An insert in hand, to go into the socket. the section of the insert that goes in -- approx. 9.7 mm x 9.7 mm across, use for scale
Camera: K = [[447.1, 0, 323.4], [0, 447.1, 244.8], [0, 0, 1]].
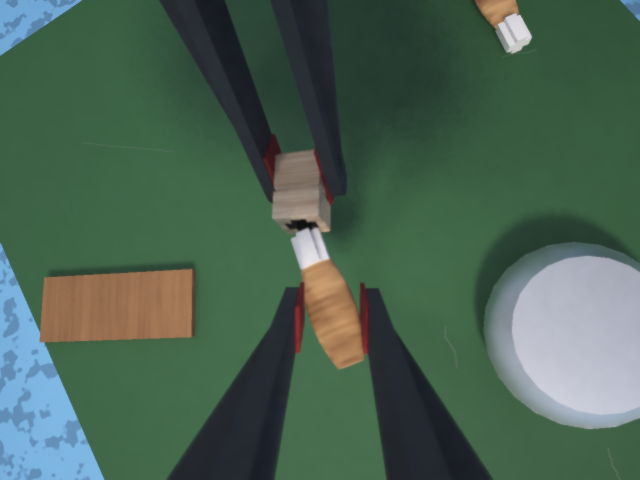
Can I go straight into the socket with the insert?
Not yet. Swing the insert's tail end 19° left and 6° farther from the camera, pivoting on its tip. Shift the insert 1.3 mm left and 4.4 mm closer to the camera. Then slide it straight in.
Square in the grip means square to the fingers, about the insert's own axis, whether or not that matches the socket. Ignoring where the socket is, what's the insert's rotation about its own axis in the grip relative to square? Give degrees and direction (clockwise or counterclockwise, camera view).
13° counterclockwise
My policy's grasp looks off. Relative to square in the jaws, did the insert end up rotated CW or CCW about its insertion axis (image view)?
CCW
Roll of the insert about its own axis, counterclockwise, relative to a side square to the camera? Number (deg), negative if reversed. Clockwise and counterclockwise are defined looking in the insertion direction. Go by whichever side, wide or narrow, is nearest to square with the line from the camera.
8
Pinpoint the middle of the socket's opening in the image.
(302, 225)
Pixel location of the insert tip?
(305, 235)
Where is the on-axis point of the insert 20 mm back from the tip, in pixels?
(324, 289)
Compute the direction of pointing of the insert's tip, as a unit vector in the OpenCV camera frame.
[-0.32, -0.87, 0.38]
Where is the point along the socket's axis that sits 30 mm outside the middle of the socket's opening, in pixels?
(298, 317)
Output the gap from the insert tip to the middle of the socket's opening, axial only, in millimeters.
1.7
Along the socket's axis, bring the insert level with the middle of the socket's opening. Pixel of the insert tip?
(305, 230)
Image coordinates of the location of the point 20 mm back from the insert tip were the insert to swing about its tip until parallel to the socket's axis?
(303, 294)
